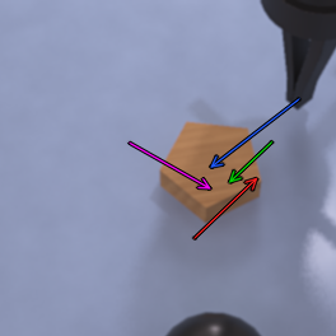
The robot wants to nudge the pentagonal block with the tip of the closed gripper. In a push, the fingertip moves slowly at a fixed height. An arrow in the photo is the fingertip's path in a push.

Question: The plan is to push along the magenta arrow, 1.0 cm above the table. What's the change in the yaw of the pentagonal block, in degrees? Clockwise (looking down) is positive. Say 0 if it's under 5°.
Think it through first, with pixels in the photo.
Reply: The push goes from (129, 143) to (209, 188).
In the photo, it goes mostly right.
The center of mass is at (212, 169).
The push's line passes below the center of mass.
Pushing right, below the center of mass, turns it counterclockwise.
Answer: -31
